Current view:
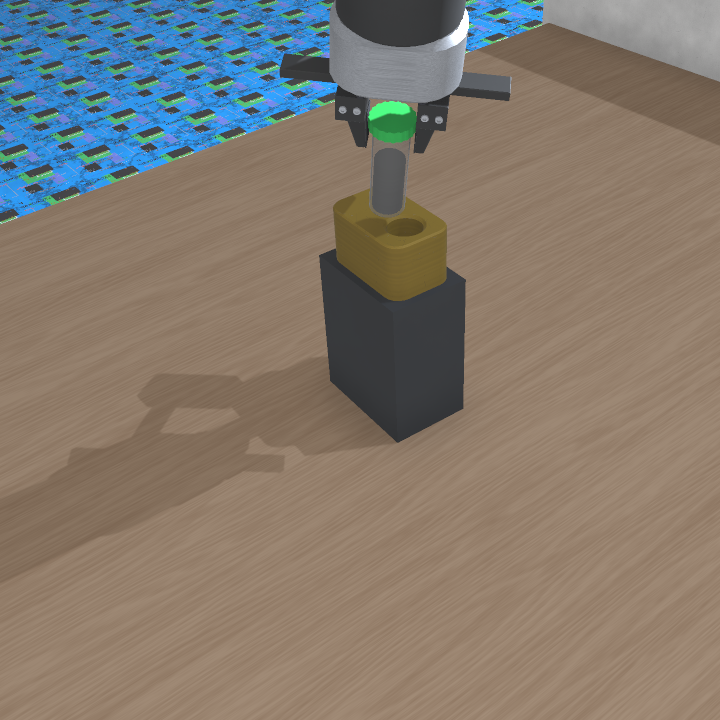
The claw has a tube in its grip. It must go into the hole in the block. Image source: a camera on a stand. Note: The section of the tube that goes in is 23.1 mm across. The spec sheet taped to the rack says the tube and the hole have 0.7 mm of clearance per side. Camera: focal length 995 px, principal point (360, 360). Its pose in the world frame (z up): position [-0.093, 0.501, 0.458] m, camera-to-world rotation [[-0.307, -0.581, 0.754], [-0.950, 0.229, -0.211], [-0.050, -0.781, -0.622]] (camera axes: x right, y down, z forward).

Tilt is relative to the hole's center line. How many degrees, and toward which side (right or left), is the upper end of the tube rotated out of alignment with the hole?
4° to the right
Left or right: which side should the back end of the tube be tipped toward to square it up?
Left
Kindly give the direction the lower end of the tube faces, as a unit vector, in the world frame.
[0.27, -0.01, -0.96]
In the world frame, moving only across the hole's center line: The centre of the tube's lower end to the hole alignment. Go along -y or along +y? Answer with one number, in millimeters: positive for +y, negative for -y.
-10
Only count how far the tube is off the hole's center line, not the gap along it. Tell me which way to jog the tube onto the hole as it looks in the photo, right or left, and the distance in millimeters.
Right, 11 millimeters
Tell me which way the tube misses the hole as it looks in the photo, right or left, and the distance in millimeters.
Left, 11 millimeters
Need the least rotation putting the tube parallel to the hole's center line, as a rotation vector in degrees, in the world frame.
[1, 16, 0]
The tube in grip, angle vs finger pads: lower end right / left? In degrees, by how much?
0 degrees
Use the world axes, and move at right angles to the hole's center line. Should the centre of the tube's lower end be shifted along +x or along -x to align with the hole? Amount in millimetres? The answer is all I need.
-x, 5 mm
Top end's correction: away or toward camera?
away
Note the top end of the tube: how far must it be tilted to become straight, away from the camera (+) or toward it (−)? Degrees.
15°
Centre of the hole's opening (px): (404, 225)
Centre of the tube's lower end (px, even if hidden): (386, 205)
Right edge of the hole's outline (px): (423, 224)
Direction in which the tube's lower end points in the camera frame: [-0.03, 0.59, 0.80]
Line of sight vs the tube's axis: 45 degrees
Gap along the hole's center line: 14 mm
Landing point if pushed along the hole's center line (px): (387, 224)
